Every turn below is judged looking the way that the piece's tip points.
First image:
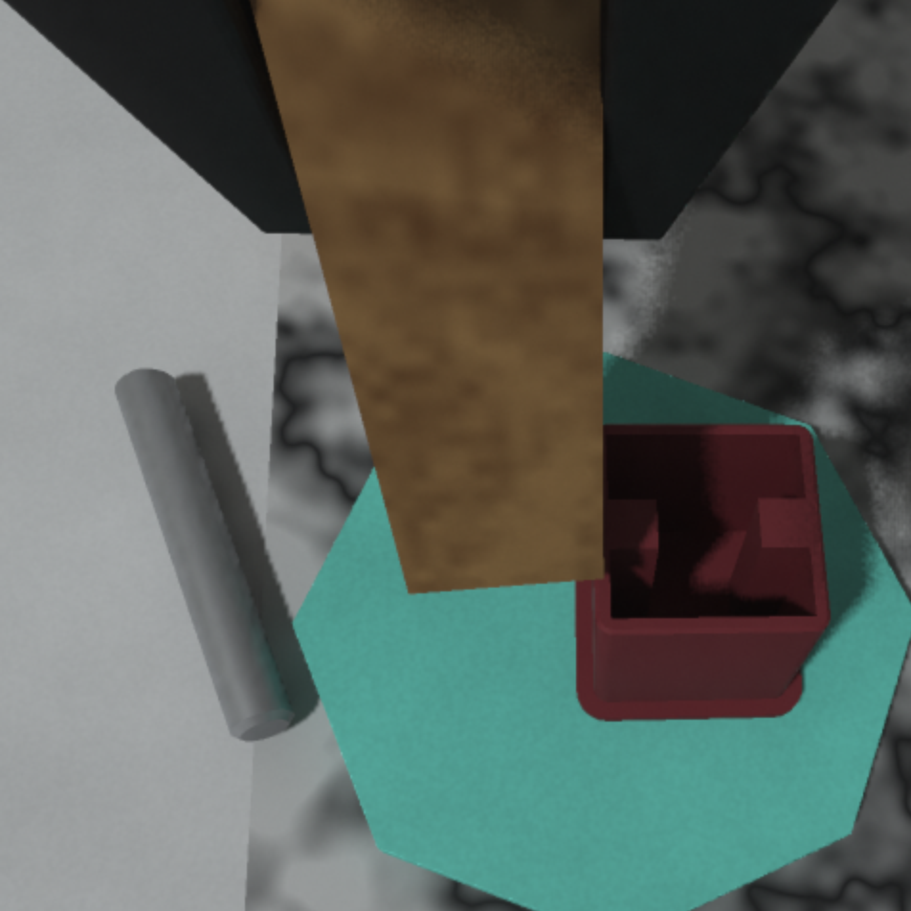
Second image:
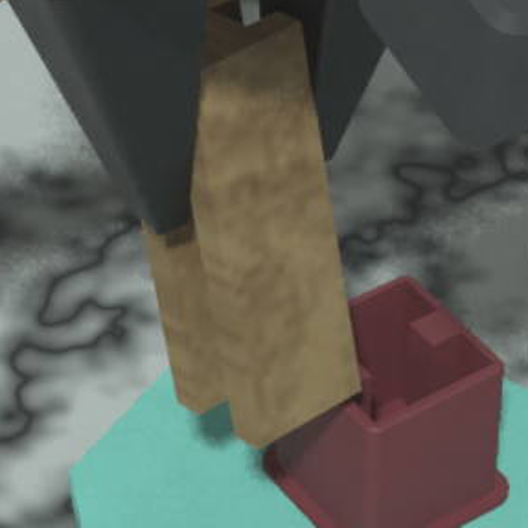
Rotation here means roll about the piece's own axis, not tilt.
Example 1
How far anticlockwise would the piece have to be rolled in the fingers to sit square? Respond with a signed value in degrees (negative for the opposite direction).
-5
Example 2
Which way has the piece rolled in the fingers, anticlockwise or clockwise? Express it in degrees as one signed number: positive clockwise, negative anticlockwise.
-5
